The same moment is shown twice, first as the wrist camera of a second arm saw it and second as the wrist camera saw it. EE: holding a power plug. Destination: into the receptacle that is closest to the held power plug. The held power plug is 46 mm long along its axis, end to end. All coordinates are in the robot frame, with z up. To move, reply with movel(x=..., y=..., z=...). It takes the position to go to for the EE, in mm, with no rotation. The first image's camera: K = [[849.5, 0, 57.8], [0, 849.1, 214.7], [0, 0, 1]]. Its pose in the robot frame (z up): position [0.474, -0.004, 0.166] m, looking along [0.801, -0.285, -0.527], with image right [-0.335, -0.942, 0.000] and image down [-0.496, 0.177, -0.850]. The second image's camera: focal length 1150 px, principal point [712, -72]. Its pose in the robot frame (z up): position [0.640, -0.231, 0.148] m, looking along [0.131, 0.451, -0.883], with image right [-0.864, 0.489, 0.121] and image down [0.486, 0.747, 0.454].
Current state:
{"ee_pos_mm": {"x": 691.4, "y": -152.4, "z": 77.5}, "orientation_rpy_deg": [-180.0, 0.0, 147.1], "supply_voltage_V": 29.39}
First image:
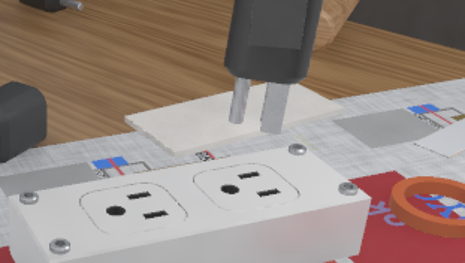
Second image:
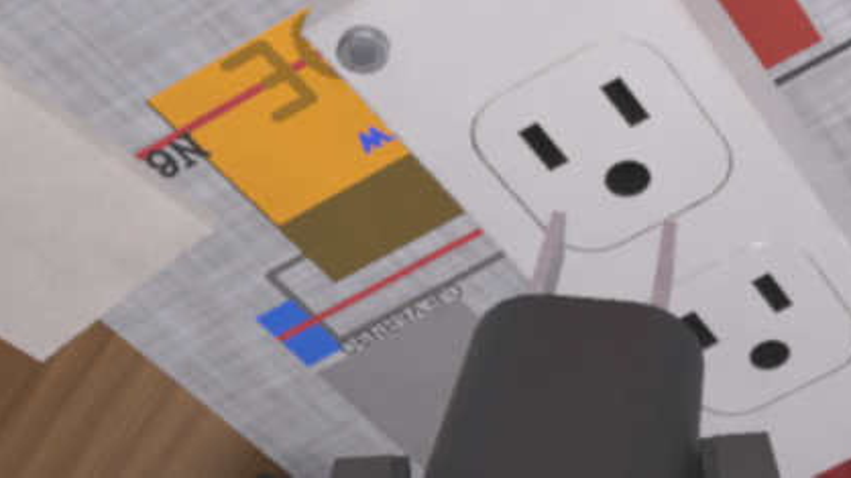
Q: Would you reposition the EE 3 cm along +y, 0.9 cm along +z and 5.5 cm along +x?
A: movel(x=746.4, y=-122.4, z=86.5)
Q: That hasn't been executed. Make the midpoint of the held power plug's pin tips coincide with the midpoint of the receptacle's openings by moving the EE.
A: movel(x=691.5, y=-152.4, z=54.7)
